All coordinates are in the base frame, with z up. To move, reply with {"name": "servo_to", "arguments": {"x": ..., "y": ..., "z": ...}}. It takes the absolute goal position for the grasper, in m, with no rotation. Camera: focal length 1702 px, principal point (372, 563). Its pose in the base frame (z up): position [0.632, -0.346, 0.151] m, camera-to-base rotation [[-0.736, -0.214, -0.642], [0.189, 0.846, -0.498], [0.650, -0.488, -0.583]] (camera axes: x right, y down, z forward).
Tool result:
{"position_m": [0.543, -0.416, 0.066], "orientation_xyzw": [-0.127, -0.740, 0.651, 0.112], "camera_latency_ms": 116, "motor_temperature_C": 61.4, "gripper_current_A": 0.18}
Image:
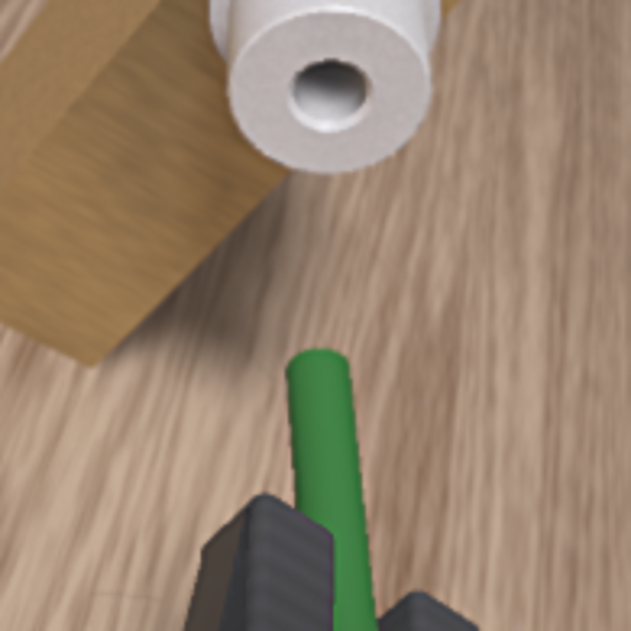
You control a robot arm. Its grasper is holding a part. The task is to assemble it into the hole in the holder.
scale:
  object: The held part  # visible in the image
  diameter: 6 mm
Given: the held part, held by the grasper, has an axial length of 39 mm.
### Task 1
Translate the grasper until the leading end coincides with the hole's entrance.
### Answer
{"name": "servo_to", "arguments": {"x": 0.533, "y": -0.456, "z": 0.067}}

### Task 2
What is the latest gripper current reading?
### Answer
0.18 A
